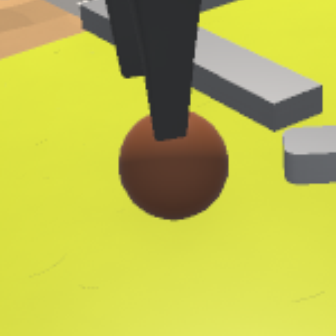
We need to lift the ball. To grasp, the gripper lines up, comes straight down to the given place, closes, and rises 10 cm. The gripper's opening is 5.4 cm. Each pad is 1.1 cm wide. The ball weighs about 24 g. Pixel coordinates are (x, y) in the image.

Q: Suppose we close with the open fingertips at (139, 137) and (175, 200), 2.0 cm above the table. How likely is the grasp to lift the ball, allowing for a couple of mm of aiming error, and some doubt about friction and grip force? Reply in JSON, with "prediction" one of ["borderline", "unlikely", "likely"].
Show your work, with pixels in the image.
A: Way in: clear.
The fingers overlap it by 2.3 cm from their tips.
Width at the pads: 4.2 cm
Once gripped, the pads press on it head-on.
Weight: about 24 g
Center of mass: (173, 164), 0.6 cm horizontally from the middle of where it's gripped
The pads can hold that.
Answer: {"prediction": "likely"}
